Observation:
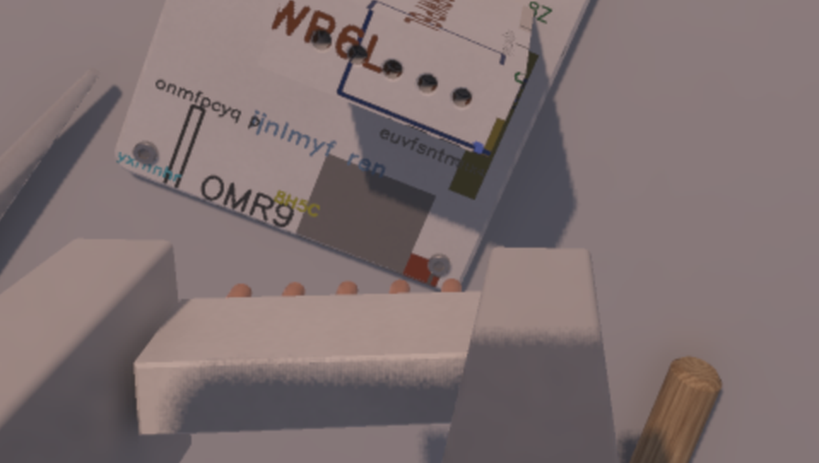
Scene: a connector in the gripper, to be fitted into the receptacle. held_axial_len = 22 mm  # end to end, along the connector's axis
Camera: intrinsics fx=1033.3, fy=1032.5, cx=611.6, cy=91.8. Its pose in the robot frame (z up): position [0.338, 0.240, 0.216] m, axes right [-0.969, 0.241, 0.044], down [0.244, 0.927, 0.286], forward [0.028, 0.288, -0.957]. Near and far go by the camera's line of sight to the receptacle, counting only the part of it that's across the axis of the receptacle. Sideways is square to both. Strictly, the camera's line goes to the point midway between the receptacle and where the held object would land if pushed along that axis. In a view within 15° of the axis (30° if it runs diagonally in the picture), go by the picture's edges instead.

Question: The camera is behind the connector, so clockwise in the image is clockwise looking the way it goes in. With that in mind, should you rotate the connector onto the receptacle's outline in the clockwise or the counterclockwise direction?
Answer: Rotate it in the clockwise direction.
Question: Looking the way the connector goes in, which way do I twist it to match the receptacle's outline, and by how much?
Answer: Clockwise, 23°
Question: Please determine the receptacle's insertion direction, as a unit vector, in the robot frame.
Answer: [0.00, 0.00, -1.00]
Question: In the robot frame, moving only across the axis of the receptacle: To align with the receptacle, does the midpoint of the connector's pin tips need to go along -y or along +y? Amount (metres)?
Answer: -y, 0.0108 m
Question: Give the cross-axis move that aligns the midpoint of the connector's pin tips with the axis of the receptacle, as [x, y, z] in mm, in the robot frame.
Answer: [-0.8, -10.8, 0.0]
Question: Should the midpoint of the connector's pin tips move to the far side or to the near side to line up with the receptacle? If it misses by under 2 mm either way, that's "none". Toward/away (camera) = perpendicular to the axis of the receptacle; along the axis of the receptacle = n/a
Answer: Near side
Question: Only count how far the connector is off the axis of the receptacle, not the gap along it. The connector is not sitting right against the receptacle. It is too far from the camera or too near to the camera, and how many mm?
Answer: Too far from the camera, by 8.5 mm.
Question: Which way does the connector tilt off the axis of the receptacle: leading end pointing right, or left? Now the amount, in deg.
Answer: Left, 1°
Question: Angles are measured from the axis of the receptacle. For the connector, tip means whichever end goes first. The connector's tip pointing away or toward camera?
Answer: away
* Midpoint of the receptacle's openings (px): (392, 70)
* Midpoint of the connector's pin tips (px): (347, 290)
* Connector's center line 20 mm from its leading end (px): (315, 384)
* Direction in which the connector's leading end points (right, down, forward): [-0.12, -0.19, 0.97]
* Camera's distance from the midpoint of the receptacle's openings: 14.4 cm
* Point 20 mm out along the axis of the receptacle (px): (365, 115)
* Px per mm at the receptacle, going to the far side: 7.0
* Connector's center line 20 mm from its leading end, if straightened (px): (298, 407)
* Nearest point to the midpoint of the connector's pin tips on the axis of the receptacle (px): (320, 190)
